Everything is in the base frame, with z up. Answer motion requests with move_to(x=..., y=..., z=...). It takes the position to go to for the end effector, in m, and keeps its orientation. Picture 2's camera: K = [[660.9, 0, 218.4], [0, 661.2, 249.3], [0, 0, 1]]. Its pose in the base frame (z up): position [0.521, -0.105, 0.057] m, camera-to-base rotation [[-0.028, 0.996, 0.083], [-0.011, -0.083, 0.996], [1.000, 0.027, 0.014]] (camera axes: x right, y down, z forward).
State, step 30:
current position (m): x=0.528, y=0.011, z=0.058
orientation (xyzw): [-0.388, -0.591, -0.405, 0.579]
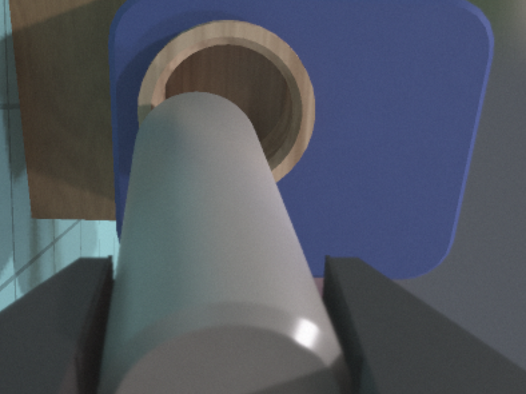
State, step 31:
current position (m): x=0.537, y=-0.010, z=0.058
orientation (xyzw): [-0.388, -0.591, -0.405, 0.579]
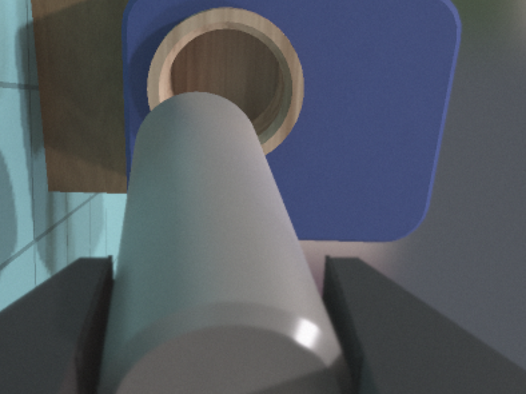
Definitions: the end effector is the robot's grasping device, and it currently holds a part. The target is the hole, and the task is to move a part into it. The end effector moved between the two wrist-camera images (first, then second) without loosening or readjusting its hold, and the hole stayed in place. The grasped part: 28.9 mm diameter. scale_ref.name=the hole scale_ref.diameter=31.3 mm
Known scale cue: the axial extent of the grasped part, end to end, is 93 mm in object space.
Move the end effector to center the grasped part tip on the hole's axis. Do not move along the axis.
move_to(x=0.529, y=-0.013, z=0.065)
